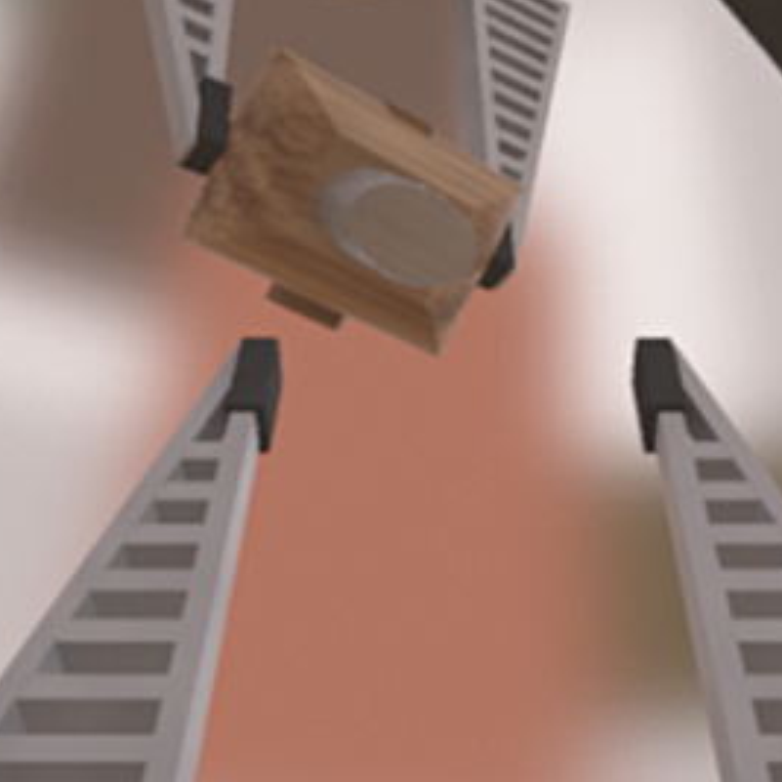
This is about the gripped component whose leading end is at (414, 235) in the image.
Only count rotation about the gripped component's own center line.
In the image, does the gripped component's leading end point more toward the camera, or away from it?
toward
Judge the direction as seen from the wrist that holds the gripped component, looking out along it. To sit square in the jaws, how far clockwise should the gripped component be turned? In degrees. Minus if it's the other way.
+5
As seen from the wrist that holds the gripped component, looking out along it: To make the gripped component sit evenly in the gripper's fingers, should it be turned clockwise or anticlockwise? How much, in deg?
5° clockwise
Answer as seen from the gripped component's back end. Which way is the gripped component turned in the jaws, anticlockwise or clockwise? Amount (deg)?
5° anticlockwise
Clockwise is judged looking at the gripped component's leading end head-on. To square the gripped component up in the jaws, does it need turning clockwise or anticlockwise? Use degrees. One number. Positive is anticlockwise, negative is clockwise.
+5
